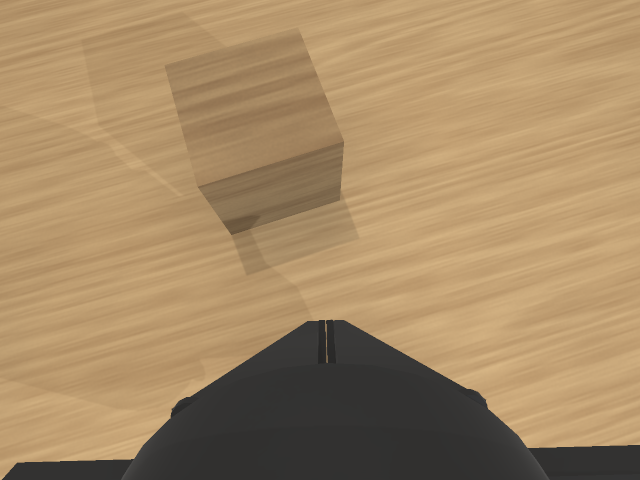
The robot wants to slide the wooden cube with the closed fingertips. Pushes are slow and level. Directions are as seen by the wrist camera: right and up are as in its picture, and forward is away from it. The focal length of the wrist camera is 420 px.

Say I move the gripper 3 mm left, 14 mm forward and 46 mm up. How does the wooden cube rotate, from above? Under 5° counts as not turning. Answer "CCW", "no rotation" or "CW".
CCW
